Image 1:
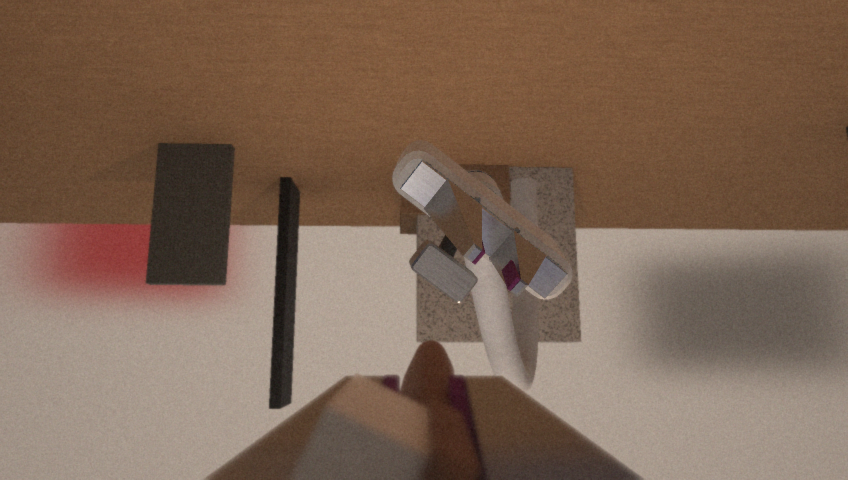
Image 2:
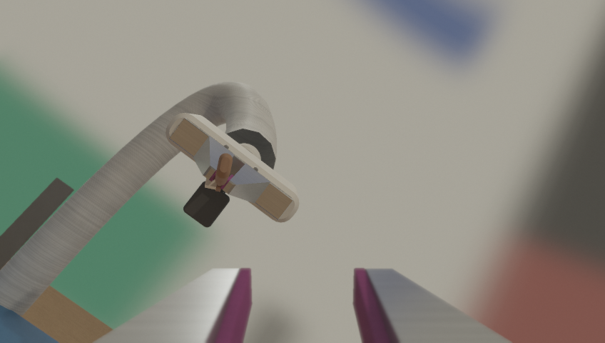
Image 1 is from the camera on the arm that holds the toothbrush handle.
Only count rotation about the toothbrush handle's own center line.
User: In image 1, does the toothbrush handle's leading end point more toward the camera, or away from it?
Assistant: Away
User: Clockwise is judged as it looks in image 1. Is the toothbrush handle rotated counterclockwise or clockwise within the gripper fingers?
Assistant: Clockwise
